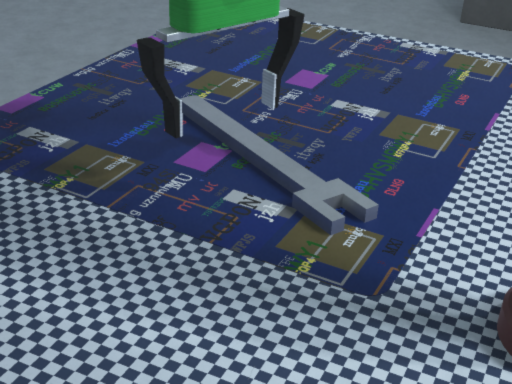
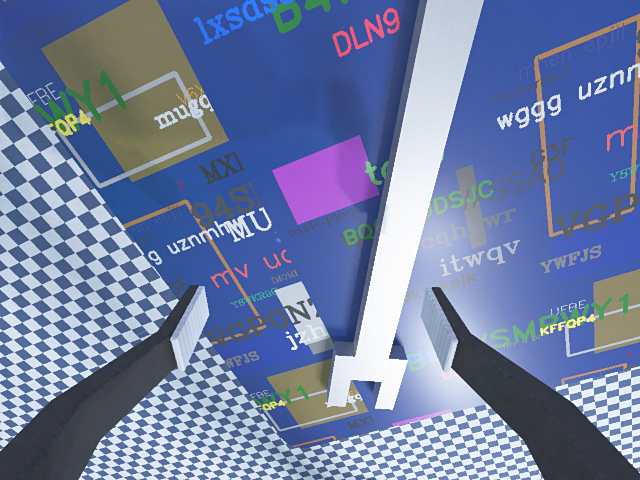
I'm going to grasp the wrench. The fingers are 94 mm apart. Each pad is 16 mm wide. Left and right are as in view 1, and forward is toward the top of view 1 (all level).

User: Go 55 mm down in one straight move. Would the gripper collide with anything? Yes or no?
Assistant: Yes
